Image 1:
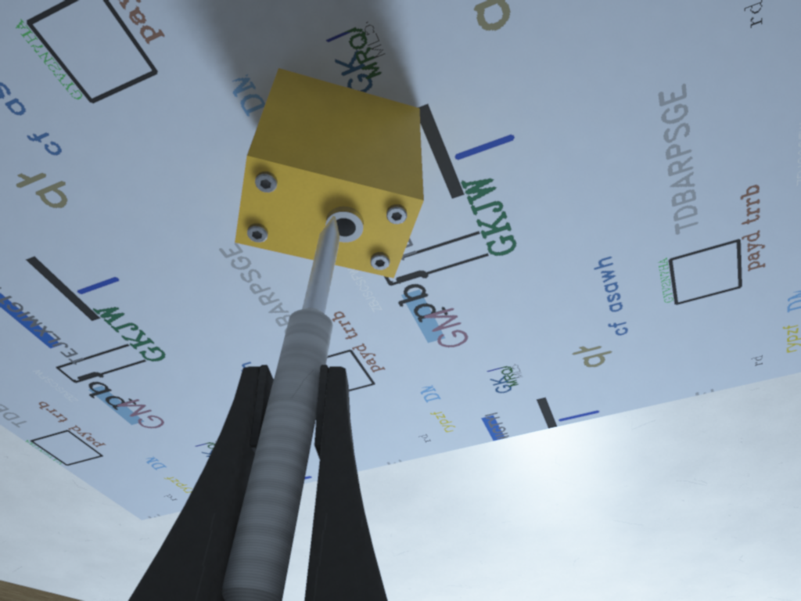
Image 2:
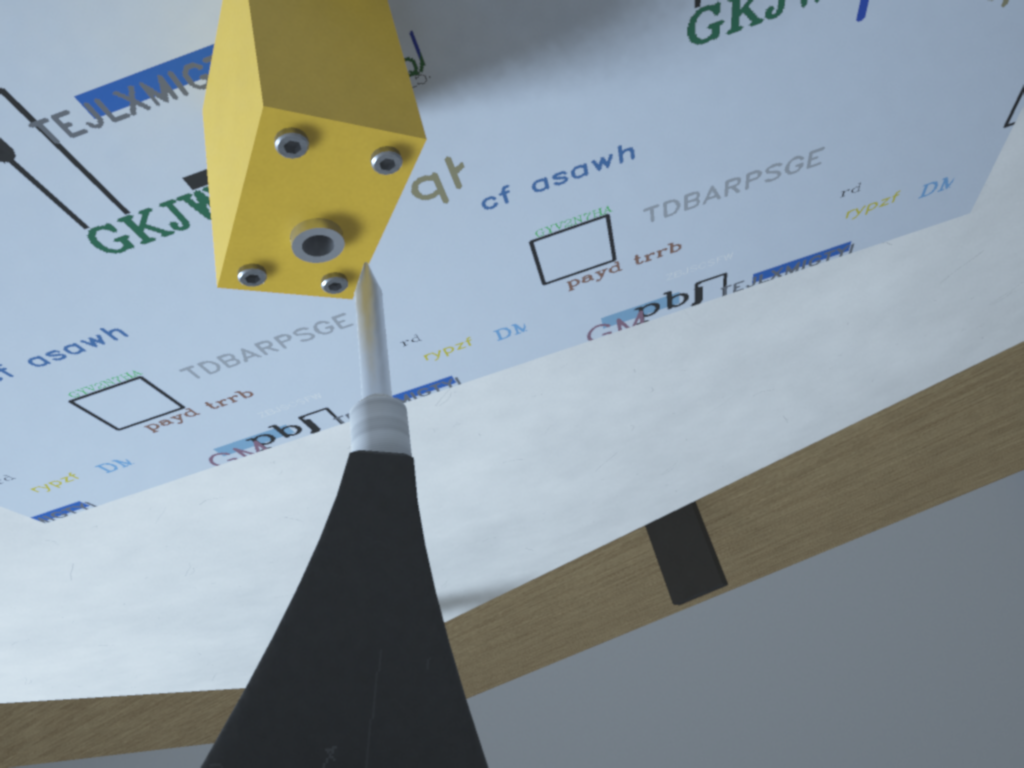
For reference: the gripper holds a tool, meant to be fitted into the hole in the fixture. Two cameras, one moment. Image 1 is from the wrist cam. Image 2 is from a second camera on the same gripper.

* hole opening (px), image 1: [344, 227]
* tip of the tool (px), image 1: [334, 217]
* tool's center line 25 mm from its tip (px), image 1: [317, 295]
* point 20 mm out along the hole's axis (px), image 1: [338, 279]
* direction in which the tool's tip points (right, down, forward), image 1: [0.07, -0.75, 0.66]
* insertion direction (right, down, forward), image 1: [0.00, -0.69, 0.73]
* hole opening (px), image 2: [318, 245]
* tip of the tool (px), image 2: [366, 263]
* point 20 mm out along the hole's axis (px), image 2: [333, 333]
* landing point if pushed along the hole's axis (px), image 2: [360, 237]
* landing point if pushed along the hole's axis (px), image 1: [336, 201]
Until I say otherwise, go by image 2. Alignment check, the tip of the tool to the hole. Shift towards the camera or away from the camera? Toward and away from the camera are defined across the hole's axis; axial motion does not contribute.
away
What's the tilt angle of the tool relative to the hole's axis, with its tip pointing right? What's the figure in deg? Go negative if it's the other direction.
5
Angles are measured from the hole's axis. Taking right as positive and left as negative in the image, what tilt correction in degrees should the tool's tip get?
-5°
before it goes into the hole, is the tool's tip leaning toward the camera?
no
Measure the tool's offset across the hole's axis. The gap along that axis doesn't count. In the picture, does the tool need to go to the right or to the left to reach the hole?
It needs to go to the left.
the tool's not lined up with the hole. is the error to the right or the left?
to the right
